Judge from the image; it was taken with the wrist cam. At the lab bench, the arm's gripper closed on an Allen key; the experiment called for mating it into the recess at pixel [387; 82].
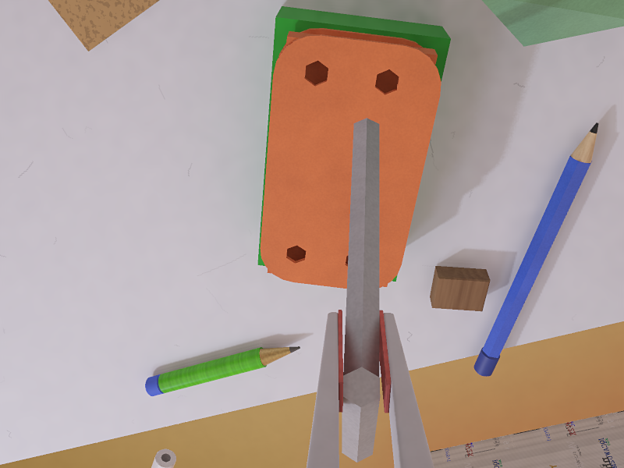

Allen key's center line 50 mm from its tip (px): [363, 269]
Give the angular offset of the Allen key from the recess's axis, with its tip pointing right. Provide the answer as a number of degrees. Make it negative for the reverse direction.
5
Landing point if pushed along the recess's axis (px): [363, 91]
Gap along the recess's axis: 35.1 mm
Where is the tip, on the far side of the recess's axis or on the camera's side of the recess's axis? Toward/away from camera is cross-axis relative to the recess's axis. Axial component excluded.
Far side
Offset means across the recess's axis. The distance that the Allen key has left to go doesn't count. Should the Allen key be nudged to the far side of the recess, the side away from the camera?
No
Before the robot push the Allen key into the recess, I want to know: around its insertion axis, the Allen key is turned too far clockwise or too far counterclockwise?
Too far counterclockwise
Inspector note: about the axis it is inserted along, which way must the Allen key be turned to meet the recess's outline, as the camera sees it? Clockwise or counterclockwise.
clockwise
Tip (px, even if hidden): [366, 128]
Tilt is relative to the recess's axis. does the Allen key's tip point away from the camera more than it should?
no
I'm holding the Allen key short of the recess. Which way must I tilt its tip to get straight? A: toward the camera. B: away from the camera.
B
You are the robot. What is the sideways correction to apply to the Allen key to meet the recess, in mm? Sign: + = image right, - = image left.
+8.3 mm
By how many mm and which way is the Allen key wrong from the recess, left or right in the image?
8.3 mm left
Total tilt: 20°
